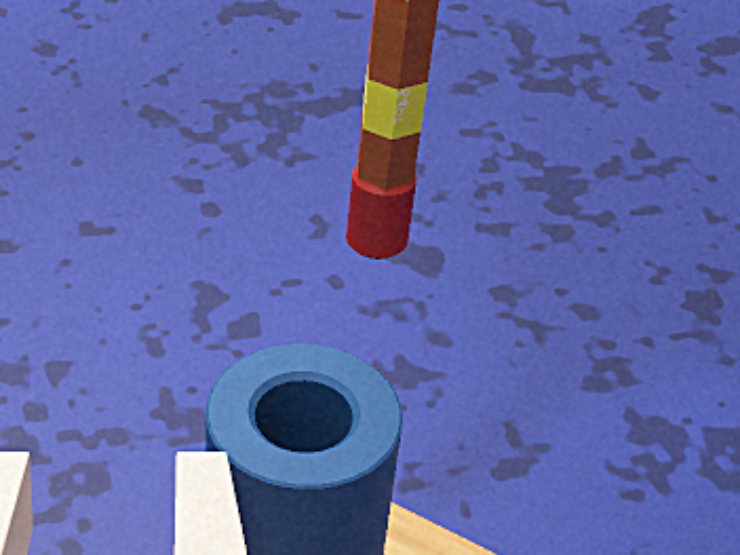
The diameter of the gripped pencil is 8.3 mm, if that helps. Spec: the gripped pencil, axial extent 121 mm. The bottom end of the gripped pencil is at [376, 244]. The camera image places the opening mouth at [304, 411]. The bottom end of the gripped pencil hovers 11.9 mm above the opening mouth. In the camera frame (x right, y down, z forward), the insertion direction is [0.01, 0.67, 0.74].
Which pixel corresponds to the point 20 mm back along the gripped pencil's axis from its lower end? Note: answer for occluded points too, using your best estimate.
[391, 117]

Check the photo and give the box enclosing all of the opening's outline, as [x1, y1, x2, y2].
[254, 375, 353, 448]

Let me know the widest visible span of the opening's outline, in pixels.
99

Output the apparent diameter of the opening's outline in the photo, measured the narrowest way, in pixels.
72

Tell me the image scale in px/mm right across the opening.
7.6

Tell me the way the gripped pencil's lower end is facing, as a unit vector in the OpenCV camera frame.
[-0.01, 0.71, 0.71]

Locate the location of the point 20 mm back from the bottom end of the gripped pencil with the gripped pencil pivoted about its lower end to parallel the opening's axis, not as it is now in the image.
[389, 122]

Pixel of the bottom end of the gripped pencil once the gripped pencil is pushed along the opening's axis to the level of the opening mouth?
[369, 309]

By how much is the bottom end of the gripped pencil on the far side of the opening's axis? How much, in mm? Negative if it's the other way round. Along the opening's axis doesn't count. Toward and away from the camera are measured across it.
20.6

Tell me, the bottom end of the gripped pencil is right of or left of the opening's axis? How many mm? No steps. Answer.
7.6 mm right

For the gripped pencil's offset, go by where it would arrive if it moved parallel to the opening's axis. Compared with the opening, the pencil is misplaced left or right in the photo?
Right

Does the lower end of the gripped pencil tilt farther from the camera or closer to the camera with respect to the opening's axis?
Closer

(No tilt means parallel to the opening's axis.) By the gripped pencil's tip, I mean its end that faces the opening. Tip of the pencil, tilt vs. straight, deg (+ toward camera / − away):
3°
